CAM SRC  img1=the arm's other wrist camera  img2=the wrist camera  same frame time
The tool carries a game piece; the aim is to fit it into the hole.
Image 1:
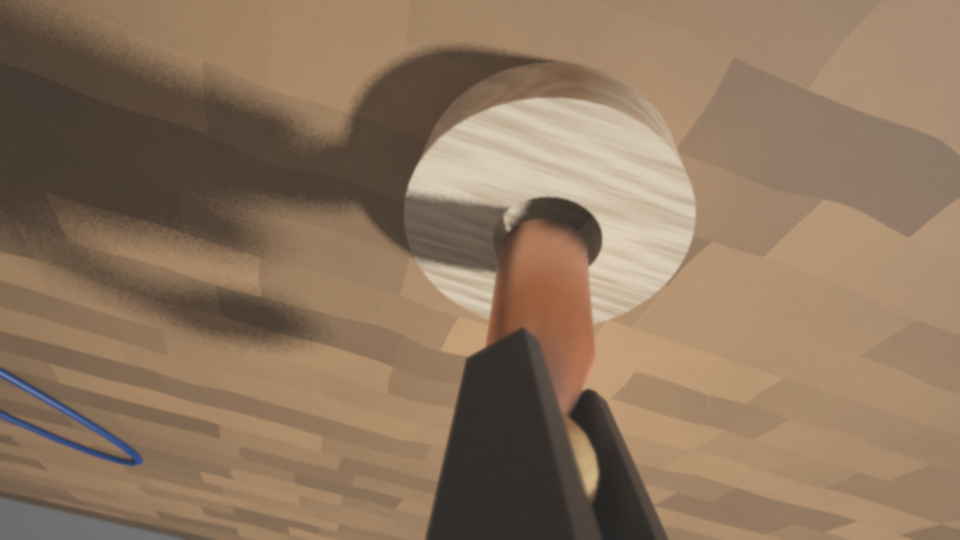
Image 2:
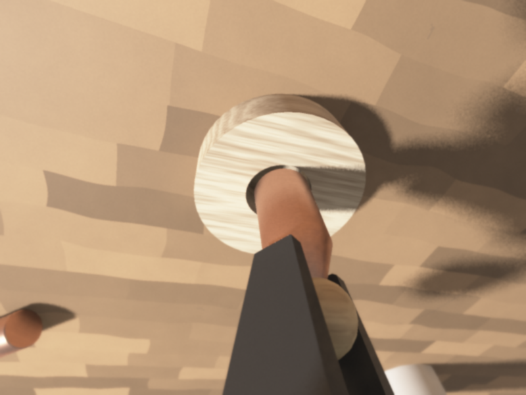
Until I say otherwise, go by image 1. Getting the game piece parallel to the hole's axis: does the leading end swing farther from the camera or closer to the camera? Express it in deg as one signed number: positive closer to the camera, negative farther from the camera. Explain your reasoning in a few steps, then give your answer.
If it were straight, the game piece would be seen about 40° from end-on
It's seen about 40° from end-on
Its rear end leans 40 - 40 = 0°
Answer: 0
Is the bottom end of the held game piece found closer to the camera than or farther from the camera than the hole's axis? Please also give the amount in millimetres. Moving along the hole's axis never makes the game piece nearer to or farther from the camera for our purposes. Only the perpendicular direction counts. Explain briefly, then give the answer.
Image 1: leading end at (542, 252), hole at (546, 242)
Image 2: leading end at (281, 191), hole at (278, 193)
Let g be the gap along the axis, d the offset away from image 1's camera, and s the offset to the right in image 1
s ≈ -1.0 mm
In image 1 it looks 2.6 mm out along the axis: 0.63 g + 0.78 d + 0.01 s = 2.6
In image 2 it looks -0.7 mm out along the axis: 0.6 g - 0.79 d - 0.13 s = -0.7
Solving: g = 1.5 mm, d = 2.2 mm
Answer: 2.2 mm farther
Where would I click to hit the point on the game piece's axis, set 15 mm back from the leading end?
(541, 296)
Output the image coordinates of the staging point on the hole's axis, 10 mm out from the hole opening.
(546, 269)
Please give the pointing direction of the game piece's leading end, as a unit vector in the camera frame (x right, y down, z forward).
[0.12, -0.67, 0.73]
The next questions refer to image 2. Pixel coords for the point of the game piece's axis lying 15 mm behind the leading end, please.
(288, 216)
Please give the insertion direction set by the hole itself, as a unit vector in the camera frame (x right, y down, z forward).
[-0.11, -0.59, 0.80]
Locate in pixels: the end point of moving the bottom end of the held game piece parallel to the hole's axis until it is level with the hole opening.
(280, 189)
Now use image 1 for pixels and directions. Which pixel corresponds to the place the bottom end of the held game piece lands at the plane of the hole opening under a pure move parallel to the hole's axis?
(542, 249)
